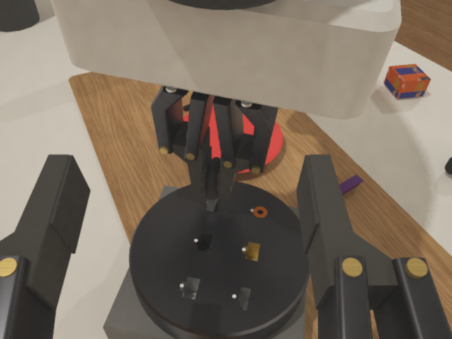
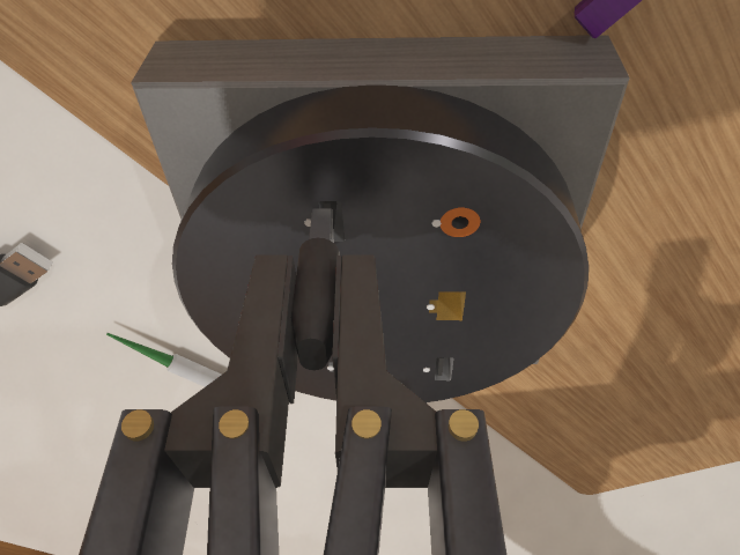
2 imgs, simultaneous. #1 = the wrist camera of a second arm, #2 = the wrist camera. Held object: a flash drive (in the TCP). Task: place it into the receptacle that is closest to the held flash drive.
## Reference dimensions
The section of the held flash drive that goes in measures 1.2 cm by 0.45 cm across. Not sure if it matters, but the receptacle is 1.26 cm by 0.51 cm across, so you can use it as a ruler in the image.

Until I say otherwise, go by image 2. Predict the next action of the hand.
Tilt the flash drive's back end 4 degrees further from the camera, pivoting on its leading end. Move the flash drive 2 mm to the right and 2 mm nearer to the camera. Then guide it straight in.
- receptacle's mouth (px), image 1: (215, 204)
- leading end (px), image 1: (212, 204)
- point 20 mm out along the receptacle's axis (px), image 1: (215, 183)
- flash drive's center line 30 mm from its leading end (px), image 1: (214, 170)
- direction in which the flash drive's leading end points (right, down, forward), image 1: [-0.07, 0.74, 0.67]
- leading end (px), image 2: (323, 228)
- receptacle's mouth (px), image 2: (332, 222)
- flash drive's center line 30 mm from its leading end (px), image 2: (315, 326)
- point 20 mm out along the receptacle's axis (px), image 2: (324, 287)
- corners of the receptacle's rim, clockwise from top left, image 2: (318, 201), (341, 201), (345, 241), (323, 241)
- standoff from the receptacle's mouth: 1 mm
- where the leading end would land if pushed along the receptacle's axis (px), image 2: (323, 226)
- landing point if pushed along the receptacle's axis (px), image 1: (212, 205)
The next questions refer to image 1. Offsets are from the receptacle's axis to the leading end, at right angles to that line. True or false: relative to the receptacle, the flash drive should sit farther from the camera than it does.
True
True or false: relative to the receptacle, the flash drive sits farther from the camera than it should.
False
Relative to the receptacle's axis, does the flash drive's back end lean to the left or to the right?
right
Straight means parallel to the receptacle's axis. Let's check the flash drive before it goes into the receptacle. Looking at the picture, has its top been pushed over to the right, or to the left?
Right
